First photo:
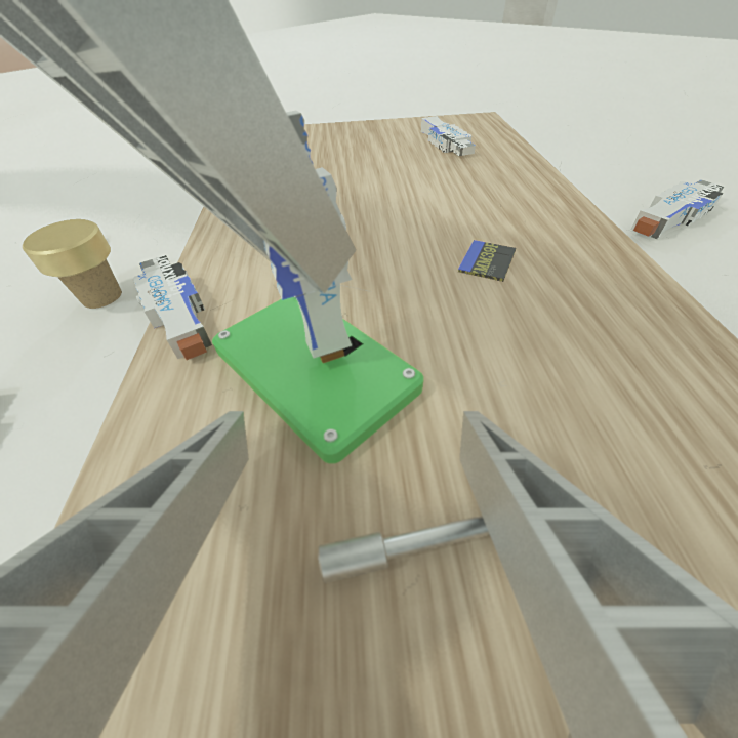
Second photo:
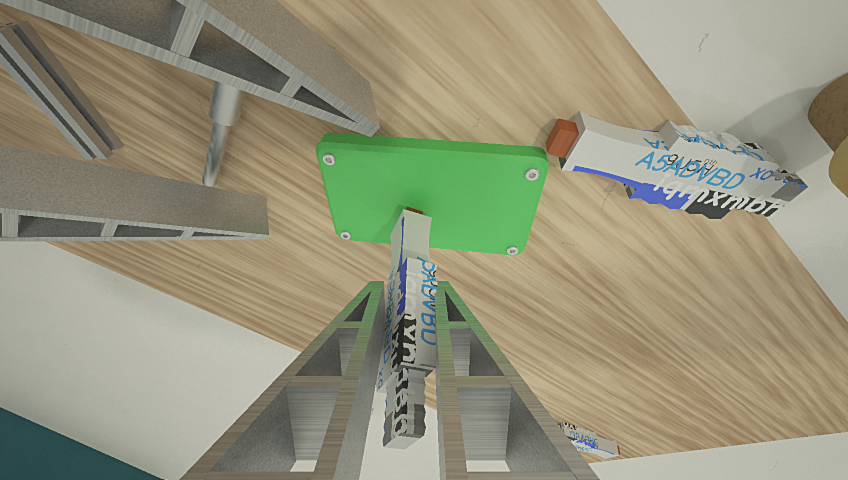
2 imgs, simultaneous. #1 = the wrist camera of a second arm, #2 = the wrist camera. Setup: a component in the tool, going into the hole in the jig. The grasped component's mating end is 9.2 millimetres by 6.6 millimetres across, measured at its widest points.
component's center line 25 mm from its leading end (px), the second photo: (409, 265)
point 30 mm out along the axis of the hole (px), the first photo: (342, 285)
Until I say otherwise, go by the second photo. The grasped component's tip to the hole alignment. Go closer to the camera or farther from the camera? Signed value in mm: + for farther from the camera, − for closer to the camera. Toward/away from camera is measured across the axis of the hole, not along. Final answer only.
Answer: 8.8
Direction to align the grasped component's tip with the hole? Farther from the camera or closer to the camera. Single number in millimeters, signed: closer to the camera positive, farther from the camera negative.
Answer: -8.8
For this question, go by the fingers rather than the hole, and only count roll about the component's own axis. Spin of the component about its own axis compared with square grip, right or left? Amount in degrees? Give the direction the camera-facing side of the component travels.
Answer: 22° right
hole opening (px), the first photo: (348, 345)
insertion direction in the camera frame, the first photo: [0.04, 0.67, 0.74]
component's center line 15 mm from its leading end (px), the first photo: (323, 324)
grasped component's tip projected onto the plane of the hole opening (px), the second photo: (411, 215)
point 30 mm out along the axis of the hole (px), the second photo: (398, 289)
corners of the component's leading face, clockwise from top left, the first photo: (318, 354), (339, 347), (343, 356), (323, 363)
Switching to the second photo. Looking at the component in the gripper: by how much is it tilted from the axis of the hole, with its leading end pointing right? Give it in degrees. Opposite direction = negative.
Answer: -7
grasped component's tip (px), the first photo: (331, 355)
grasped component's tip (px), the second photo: (410, 216)
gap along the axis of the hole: 0.7 mm
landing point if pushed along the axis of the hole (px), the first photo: (331, 356)
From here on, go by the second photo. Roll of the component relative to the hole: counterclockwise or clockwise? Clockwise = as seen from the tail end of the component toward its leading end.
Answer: clockwise
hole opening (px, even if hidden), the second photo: (410, 230)
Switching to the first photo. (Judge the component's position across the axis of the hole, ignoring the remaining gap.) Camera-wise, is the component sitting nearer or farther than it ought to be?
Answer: nearer
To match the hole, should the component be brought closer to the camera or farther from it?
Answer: Farther
